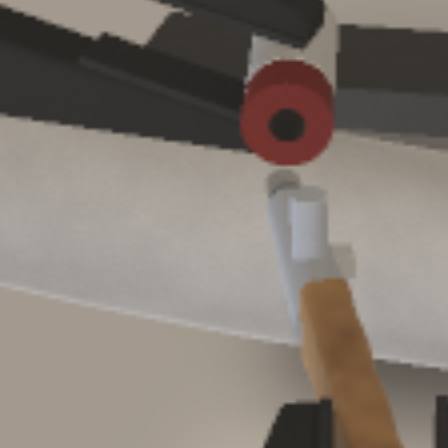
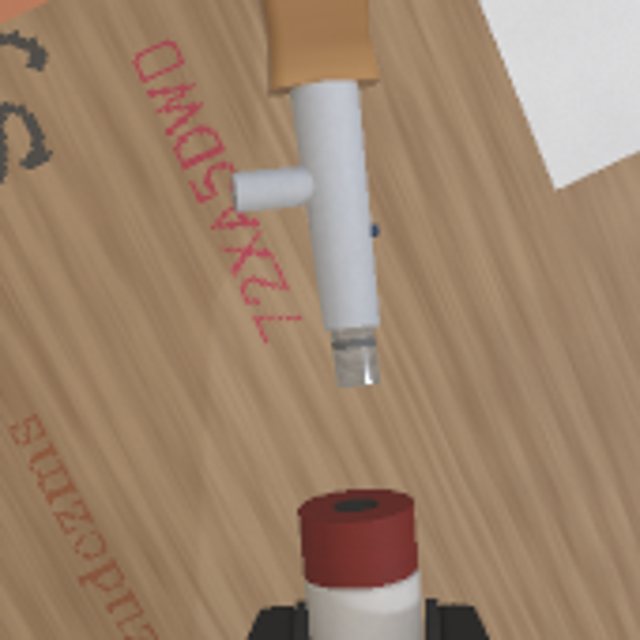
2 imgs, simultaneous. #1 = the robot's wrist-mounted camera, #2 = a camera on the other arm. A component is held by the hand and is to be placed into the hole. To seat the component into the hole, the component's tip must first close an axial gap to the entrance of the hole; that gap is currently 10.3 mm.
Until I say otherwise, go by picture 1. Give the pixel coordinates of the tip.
[282, 183]
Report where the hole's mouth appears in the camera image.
[287, 125]
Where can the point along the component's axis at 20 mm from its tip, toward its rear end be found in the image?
[316, 291]
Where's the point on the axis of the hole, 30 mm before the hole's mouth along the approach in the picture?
[272, 281]
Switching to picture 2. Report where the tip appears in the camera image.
[358, 385]
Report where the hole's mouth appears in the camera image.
[355, 505]
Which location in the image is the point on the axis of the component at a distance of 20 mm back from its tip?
[331, 149]
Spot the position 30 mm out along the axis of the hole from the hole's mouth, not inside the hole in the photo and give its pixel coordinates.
[326, 152]
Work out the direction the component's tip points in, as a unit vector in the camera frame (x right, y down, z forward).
[0.12, 0.99, -0.03]
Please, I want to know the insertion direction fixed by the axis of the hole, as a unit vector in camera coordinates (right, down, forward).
[0.08, 0.98, 0.17]
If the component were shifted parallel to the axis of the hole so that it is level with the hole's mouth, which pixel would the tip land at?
[368, 503]
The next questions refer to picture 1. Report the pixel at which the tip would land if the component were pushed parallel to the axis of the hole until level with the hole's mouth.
[287, 134]
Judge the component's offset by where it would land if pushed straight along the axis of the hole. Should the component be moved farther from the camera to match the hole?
No
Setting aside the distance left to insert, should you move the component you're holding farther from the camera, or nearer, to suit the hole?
Nearer
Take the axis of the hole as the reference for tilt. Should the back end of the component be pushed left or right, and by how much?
Left, 11°
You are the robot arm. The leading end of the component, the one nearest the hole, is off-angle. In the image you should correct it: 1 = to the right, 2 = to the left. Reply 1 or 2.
1
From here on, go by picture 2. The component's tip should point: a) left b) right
a
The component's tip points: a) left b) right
b
